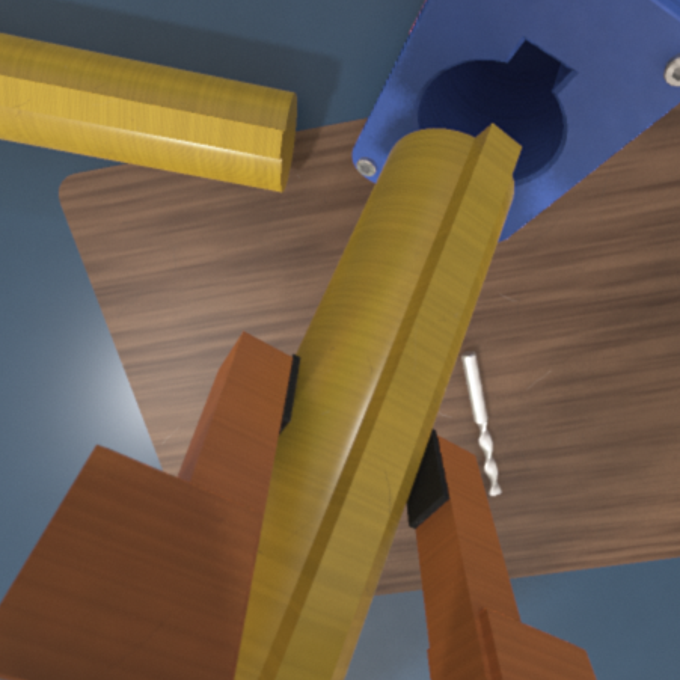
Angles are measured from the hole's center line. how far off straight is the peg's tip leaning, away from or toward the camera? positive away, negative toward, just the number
-3°

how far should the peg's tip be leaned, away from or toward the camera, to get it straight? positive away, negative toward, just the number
+3°

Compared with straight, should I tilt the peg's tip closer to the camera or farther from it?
Farther from the camera.

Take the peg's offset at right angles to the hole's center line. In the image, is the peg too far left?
Yes

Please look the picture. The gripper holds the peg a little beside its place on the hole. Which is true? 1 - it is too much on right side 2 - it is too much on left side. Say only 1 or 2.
2

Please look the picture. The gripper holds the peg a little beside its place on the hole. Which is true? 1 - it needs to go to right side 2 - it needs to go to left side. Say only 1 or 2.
1

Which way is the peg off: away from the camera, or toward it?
away

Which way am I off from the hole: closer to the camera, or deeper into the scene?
Deeper into the scene.

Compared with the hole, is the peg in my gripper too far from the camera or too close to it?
It's too far from the camera.

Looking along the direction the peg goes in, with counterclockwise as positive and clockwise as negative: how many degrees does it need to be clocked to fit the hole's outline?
8°

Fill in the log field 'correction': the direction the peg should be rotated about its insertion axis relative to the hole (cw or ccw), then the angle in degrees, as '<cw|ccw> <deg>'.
ccw 8
